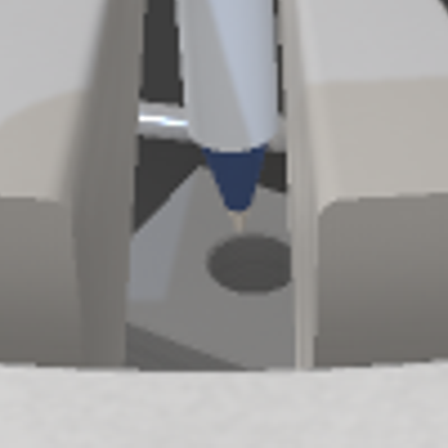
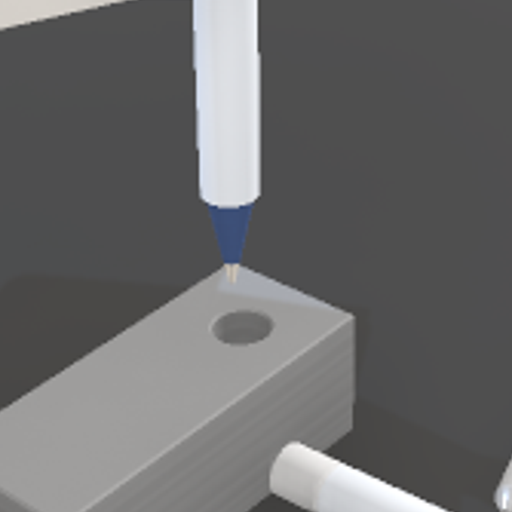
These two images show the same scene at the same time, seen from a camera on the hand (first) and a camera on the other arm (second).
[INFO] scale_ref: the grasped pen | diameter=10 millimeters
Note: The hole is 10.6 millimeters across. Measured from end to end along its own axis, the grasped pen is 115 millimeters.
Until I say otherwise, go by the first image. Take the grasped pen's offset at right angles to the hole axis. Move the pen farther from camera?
Yes

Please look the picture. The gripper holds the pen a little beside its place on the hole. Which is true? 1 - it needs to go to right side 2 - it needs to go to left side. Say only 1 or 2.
1

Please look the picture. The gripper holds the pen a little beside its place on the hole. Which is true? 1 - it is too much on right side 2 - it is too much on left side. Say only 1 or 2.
2

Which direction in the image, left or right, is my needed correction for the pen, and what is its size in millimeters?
Right, 1.6 mm

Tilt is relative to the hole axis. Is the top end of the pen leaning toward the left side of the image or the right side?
Left side
